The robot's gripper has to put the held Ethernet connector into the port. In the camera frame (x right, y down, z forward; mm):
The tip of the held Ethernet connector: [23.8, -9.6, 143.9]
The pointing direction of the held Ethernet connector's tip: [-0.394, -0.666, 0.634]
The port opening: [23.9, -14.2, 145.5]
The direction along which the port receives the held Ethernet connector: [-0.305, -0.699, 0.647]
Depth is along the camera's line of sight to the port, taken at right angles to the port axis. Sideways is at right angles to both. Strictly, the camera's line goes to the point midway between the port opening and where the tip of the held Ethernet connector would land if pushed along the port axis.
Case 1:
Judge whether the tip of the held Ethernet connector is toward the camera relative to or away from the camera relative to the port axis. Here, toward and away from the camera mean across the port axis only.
away
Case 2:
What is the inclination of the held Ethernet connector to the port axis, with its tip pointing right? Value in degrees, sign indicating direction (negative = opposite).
-5
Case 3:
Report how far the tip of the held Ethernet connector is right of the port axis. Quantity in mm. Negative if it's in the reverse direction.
-2.2
